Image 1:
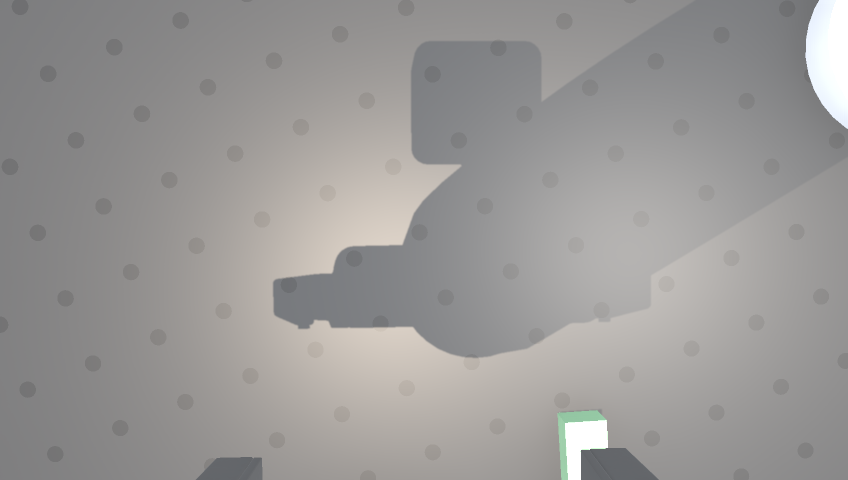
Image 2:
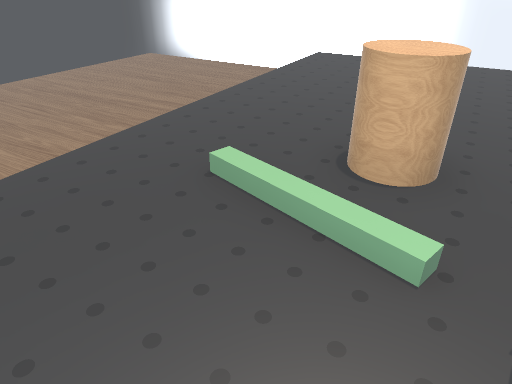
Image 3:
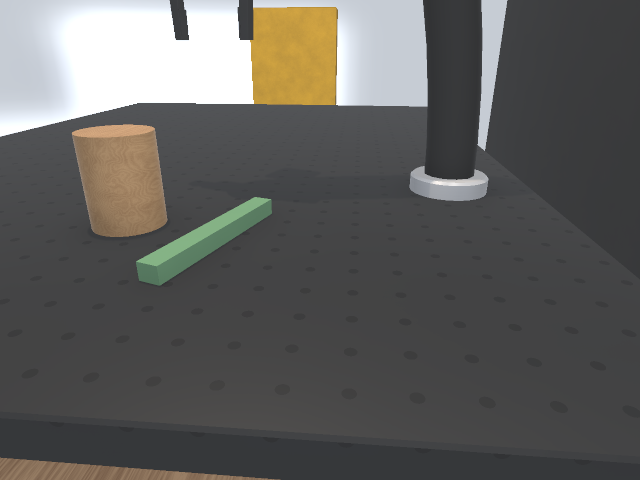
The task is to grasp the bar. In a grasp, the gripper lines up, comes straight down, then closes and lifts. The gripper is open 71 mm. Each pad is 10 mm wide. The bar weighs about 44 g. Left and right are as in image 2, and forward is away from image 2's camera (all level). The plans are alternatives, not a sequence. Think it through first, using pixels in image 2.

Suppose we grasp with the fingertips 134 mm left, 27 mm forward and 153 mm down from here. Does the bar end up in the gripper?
Open fingertips: (264, 228) and (347, 188)
Their height above the table: 12 mm
Way in: clear.
The fingers overlap it by 4 mm from their tips.
Width at the pads: 19 mm
Once gripped, the pads press on it head-on.
Weight: about 44 g
Center of mass: (301, 200), 12 mm horizontally from the middle of where it's gripped
The pads can hold that.
Answer: Yes

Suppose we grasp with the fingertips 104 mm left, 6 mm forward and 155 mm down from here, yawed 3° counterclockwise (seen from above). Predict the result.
Open fingertips: (330, 260) and (402, 208)
Their height above the table: 9 mm
Way in: clear.
The fingers overlap it by 6 mm from their tips.
Width at the pads: 18 mm
Once gripped, the pads press on it head-on.
Weight: about 44 g
Center of mass: (301, 200), 49 mm horizontally from the middle of where it's gripped
The pads can hold that.
Answer: It's held firmly, and lifts cleanly.

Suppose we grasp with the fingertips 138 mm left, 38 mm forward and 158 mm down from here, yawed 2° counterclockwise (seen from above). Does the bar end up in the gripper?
Open fingertips: (256, 226) and (335, 186)
Their height above the table: 6 mm
Way in: clear.
The fingers overlap it by 9 mm from their tips.
Width at the pads: 19 mm
Once gripped, the pads press on it head-on.
Weight: about 44 g
Center of mass: (301, 200), 1 mm horizontally from the middle of where it's gripped
The pads can hold that.
Answer: Yes.

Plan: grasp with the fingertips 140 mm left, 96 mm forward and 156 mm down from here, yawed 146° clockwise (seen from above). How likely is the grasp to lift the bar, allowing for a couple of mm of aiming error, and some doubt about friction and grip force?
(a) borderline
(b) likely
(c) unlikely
Open fingertips: (279, 184) and (298, 144)
Their height above the table: 8 mm
Way in: a finger hits the bar at (285, 175).
Answer: c

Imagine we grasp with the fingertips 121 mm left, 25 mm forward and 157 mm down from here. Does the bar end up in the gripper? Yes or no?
Open fingertips: (287, 238) and (367, 195)
Their height above the table: 7 mm
Way in: clear.
The fingers overlap it by 8 mm from their tips.
Width at the pads: 19 mm
Once gripped, the pads press on it head-on.
Weight: about 44 g
Center of mass: (301, 200), 22 mm horizontally from the middle of where it's gripped
The pads can hold that.
Answer: Yes

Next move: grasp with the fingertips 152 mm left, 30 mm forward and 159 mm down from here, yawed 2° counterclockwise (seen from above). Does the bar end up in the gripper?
Open fingertips: (231, 236) and (316, 193)
Their height above the table: 6 mm
Way in: clear.
The fingers overlap it by 10 mm from their tips.
Width at the pads: 18 mm
Once gripped, the pads press on it head-on.
Weight: about 44 g
Center of mass: (301, 200), 2 mm horizontally from the middle of where it's gripped
The pads can hold that.
Answer: Yes.
